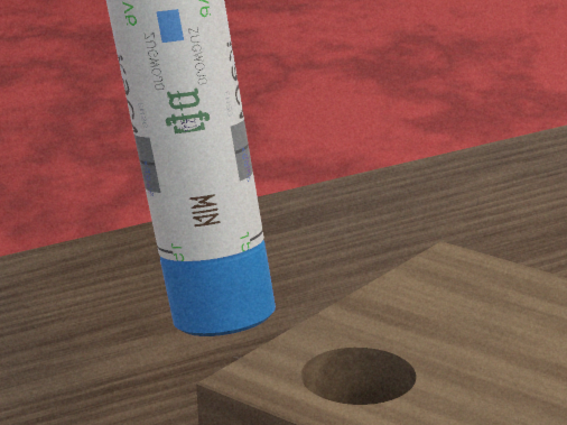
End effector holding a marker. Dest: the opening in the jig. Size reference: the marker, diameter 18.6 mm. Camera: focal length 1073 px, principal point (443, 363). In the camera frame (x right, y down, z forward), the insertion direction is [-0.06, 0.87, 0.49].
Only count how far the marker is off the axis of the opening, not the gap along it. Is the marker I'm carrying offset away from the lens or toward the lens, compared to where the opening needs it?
It's offset away from the lens.
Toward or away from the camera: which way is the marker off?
Away from the camera
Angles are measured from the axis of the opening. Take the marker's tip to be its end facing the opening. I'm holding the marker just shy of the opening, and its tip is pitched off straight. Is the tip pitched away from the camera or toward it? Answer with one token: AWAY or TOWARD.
TOWARD
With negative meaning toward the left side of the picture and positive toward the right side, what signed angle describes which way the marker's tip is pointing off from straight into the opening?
+8°
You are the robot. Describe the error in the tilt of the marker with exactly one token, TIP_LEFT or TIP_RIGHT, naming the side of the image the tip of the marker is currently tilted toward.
TIP_RIGHT
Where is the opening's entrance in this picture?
(358, 374)
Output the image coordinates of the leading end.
(225, 319)
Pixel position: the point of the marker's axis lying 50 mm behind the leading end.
(172, 36)
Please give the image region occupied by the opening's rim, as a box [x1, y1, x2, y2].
[300, 347, 416, 404]
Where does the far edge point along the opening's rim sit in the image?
(355, 347)
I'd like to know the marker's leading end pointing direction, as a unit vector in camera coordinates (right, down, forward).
[0.09, 0.91, 0.39]
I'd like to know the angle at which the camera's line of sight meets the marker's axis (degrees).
71°
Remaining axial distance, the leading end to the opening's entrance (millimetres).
2 mm
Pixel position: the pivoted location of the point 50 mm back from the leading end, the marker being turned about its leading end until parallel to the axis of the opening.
(213, 41)
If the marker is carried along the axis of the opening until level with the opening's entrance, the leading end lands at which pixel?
(226, 327)
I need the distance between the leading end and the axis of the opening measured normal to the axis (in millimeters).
29 mm
